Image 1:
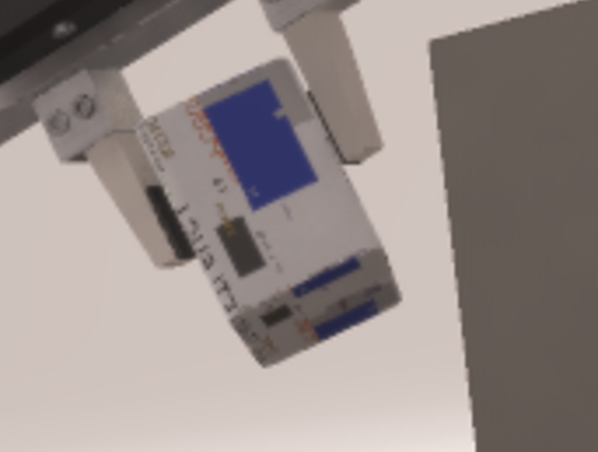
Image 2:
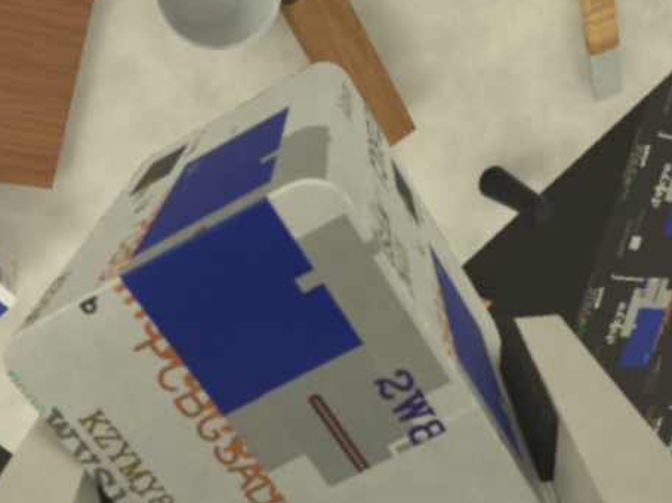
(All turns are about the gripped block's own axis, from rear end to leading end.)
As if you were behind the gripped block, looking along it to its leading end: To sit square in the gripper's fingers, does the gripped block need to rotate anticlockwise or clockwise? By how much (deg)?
27.5 degrees clockwise

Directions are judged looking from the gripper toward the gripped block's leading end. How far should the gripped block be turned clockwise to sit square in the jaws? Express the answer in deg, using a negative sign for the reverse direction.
27.5

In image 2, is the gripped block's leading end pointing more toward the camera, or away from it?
Away

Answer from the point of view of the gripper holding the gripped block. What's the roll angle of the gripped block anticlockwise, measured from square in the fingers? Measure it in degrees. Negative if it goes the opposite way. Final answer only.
27.5

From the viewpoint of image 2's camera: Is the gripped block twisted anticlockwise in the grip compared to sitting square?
Yes
